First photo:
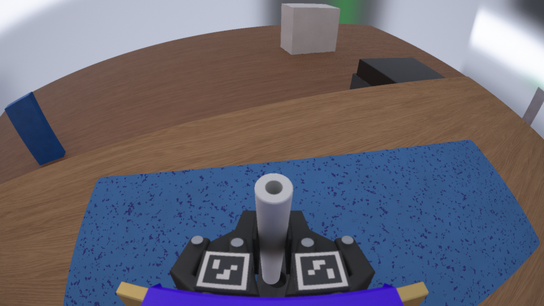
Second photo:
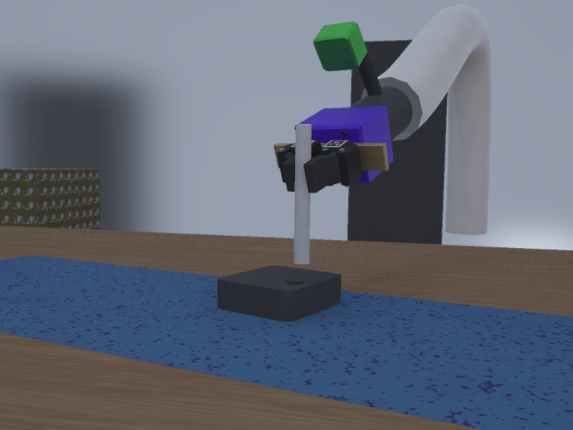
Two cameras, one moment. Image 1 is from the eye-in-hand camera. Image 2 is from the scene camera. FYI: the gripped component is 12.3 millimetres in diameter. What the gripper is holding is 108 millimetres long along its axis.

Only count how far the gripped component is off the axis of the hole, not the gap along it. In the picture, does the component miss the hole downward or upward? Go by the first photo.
It misses downward in the picture.
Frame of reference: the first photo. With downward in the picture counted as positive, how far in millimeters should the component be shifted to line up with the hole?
-2 mm
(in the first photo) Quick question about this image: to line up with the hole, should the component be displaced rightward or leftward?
It should be displaced rightward.
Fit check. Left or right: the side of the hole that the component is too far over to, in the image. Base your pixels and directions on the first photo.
Left
